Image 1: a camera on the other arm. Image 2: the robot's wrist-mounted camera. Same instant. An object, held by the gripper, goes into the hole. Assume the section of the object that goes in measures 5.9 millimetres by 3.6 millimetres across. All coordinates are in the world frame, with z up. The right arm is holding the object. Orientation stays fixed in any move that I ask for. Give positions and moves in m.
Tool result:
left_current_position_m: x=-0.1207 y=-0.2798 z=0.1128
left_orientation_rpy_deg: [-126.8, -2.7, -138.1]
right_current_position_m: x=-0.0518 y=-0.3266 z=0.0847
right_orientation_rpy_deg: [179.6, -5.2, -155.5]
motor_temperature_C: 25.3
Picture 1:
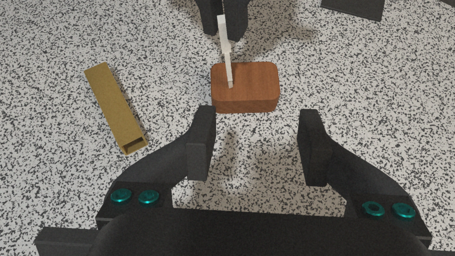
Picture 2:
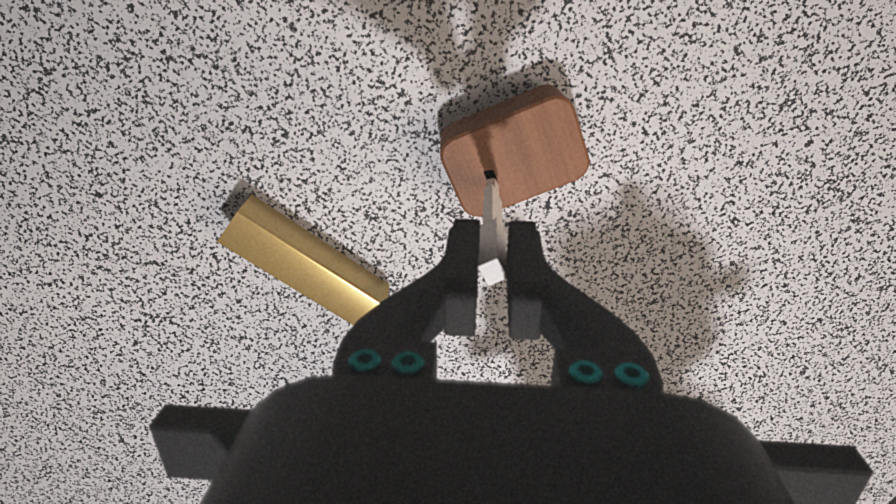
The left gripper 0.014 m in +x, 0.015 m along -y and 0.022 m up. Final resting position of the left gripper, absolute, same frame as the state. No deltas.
x=-0.1067 y=-0.2948 z=0.1348
